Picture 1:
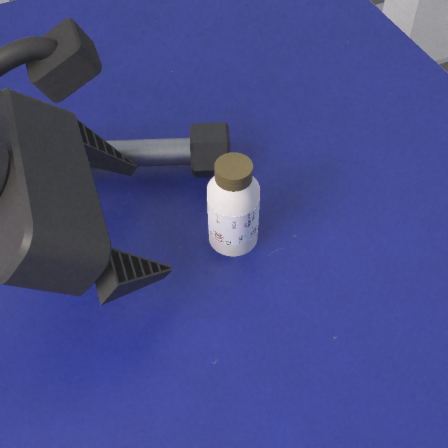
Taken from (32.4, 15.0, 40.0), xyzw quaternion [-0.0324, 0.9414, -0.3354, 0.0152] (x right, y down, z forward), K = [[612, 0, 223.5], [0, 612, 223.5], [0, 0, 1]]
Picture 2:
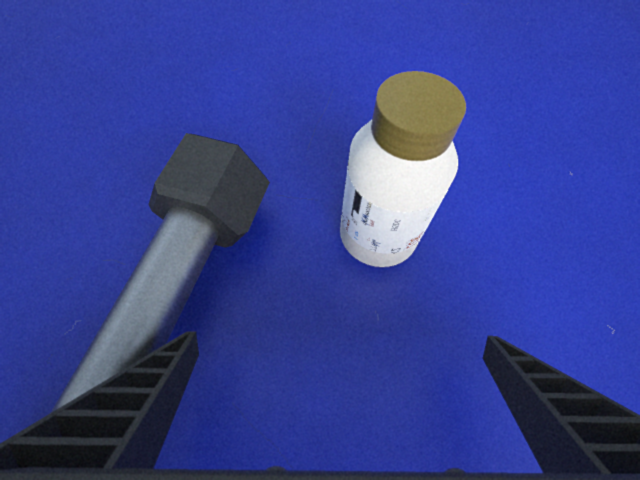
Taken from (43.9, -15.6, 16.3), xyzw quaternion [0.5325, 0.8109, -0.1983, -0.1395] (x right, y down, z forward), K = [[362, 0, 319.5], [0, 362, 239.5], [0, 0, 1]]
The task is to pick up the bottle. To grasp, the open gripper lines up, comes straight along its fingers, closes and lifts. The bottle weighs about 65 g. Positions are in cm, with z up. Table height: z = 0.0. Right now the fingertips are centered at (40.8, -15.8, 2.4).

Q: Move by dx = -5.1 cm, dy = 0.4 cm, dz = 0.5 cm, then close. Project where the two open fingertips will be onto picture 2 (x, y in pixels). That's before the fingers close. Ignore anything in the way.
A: (268, 232) and (523, 236)

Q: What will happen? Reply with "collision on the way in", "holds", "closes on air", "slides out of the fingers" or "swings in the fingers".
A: slides out of the fingers
